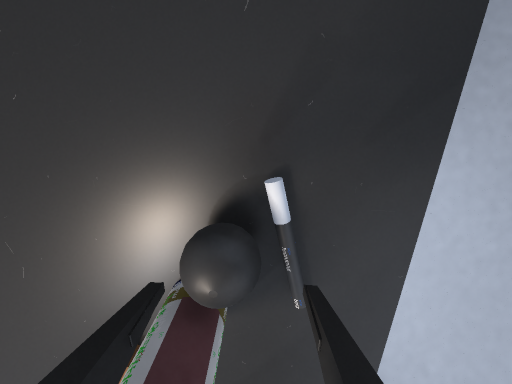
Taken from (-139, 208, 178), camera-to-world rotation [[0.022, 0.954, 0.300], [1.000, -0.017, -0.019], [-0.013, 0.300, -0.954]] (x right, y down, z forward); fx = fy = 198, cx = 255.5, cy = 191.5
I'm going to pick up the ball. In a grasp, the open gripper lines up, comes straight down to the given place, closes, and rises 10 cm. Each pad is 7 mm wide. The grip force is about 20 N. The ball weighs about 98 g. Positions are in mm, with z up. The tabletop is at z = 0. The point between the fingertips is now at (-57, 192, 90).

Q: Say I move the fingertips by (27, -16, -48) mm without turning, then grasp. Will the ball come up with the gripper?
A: Yes.

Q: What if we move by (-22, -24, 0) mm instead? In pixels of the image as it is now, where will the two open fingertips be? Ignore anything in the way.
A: (112, 252) and (258, 255)

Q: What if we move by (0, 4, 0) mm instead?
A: (171, 286) and (310, 289)

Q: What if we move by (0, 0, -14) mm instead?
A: (174, 269) and (298, 272)

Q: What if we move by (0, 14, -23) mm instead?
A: (201, 260) and (317, 262)

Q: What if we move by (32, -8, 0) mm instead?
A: (159, 329) and (286, 332)

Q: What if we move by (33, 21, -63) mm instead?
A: (225, 263) and (310, 265)

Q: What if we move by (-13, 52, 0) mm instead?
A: (259, 265) and (405, 268)

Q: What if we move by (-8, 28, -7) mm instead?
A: (216, 264) and (350, 267)
